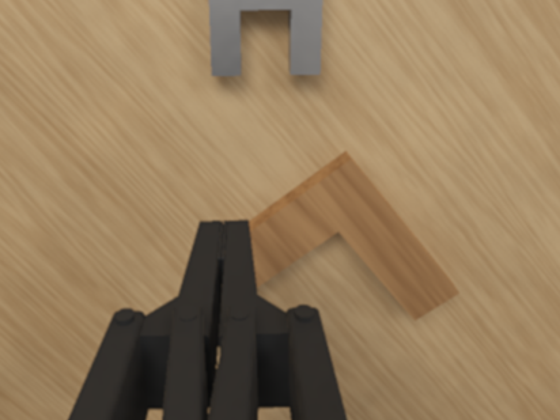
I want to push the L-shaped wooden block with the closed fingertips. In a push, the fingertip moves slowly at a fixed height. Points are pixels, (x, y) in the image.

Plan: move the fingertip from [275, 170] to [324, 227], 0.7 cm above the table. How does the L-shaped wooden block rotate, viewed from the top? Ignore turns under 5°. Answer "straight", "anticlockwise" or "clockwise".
straight
